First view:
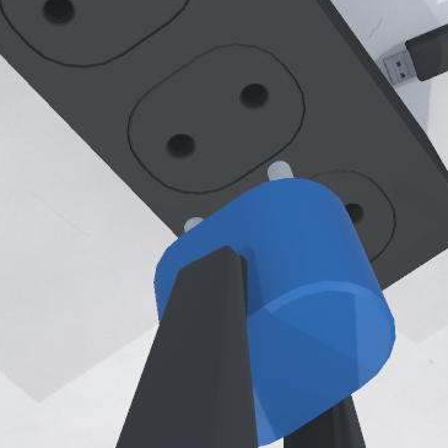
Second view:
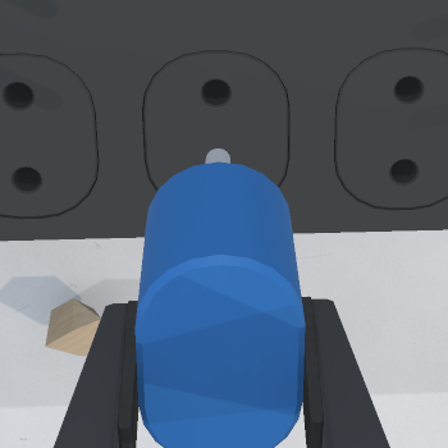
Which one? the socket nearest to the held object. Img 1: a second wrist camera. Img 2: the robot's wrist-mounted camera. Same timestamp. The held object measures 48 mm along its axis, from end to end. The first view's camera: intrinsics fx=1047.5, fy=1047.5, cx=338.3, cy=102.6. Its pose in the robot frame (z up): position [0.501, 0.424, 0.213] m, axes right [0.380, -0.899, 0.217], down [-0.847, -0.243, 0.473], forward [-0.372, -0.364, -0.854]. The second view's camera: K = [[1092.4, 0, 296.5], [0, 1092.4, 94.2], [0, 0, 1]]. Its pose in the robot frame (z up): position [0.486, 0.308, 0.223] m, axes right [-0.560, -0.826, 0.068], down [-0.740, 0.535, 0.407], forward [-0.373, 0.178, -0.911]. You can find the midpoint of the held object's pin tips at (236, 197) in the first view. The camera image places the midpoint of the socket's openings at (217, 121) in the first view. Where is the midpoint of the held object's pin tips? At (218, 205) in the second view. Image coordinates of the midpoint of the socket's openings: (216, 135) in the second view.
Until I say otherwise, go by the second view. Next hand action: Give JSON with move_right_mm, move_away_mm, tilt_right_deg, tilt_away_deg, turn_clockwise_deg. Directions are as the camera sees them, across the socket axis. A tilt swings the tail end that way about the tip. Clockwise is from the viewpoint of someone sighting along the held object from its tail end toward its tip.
{"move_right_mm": -0.3, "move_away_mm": 0.1, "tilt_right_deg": 0, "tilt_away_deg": 1, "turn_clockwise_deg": -1}
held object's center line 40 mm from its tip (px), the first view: (275, 338)
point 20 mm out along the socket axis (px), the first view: (229, 172)
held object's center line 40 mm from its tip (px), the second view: (220, 335)
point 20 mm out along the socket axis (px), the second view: (216, 182)
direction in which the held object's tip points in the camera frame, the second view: [-0.07, -0.39, 0.92]
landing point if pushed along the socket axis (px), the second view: (218, 135)
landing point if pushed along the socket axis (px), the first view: (218, 122)
